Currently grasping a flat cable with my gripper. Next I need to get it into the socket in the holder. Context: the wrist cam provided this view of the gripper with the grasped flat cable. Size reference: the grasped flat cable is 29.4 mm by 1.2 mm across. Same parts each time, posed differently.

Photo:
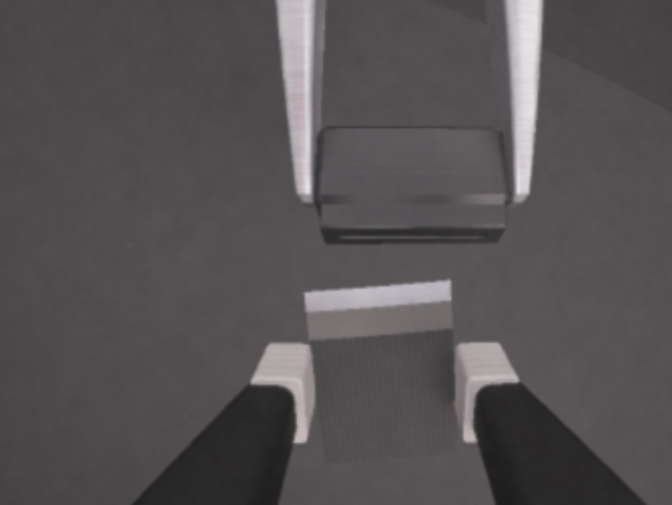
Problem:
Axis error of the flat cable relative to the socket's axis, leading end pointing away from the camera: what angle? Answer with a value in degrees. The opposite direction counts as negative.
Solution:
-26
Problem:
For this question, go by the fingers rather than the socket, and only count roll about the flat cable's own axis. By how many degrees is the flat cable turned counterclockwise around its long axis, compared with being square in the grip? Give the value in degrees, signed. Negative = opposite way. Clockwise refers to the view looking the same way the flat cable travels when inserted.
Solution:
-1
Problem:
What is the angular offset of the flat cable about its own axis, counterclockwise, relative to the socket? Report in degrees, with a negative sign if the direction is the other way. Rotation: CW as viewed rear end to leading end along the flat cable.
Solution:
0
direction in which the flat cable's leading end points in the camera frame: [-0.08, -1.00, -0.04]

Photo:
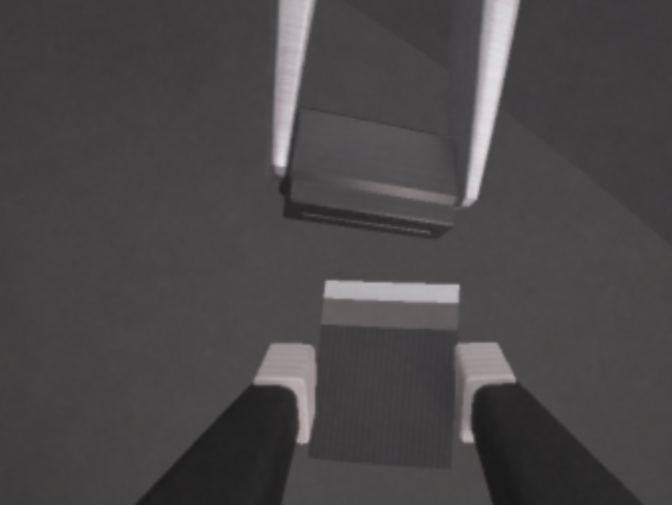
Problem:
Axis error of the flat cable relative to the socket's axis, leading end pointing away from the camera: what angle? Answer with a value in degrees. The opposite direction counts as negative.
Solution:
1
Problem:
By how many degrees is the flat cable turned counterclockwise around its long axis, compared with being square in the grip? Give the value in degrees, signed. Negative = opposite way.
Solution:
7
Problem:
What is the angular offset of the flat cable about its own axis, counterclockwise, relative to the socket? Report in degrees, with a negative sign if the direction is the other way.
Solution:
26
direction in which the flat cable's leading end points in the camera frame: [0.08, -0.91, 0.42]

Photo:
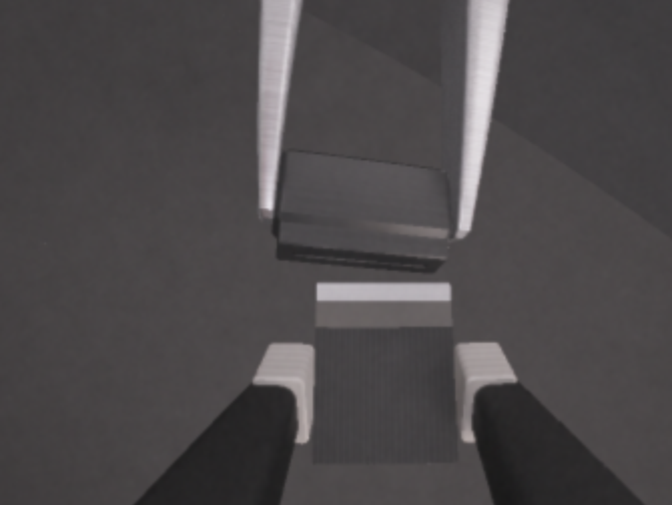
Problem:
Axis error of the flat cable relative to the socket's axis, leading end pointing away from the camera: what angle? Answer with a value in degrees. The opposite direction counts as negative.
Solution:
1
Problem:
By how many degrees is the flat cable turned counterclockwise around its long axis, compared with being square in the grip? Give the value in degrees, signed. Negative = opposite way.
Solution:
0
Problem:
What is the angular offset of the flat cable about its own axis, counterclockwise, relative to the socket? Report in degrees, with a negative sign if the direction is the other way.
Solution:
14
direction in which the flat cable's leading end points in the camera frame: [-0.01, -0.88, 0.48]

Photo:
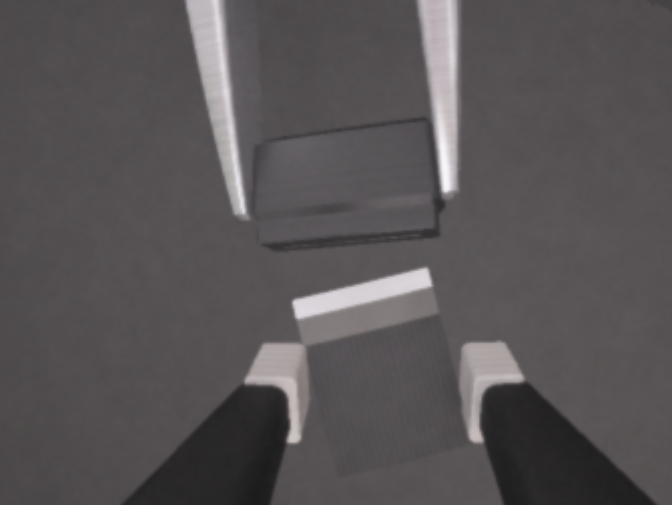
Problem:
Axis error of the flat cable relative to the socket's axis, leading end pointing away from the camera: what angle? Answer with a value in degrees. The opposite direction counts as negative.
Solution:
-1
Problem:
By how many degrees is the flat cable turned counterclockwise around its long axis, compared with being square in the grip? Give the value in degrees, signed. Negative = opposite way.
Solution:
0
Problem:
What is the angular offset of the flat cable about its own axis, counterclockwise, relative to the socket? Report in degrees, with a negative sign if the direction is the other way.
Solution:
-12
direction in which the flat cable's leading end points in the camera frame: [-0.24, -0.94, 0.23]

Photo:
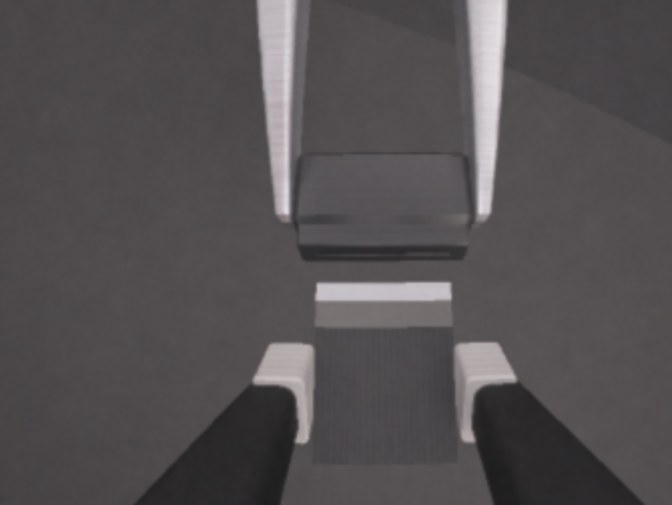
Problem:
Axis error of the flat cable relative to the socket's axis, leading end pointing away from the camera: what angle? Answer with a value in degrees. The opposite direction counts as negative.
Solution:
0
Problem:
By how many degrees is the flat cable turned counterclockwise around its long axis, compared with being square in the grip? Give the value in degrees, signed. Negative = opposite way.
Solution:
0
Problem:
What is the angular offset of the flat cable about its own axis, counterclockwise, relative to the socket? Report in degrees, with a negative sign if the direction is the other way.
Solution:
0
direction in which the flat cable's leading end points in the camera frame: [0.00, -0.90, 0.44]

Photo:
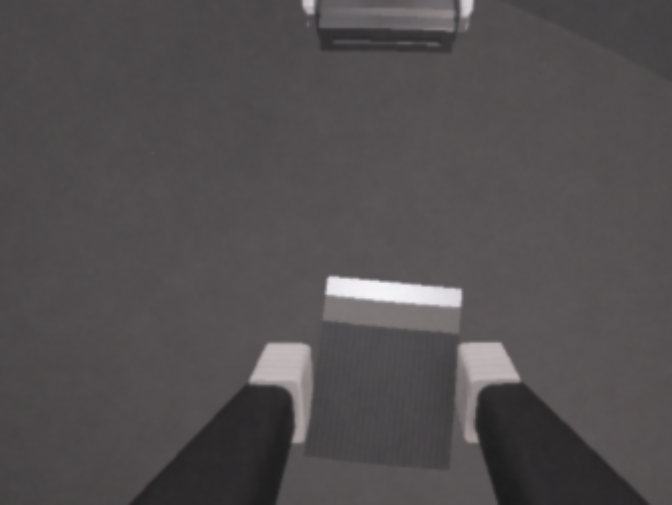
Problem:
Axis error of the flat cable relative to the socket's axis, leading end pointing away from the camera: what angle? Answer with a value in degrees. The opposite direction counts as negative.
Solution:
0
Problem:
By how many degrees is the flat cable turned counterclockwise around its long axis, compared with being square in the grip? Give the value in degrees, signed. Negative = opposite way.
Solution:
0
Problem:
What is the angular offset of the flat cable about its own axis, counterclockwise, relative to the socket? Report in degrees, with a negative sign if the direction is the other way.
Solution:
0
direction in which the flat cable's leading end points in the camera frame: [0.10, -0.89, 0.44]
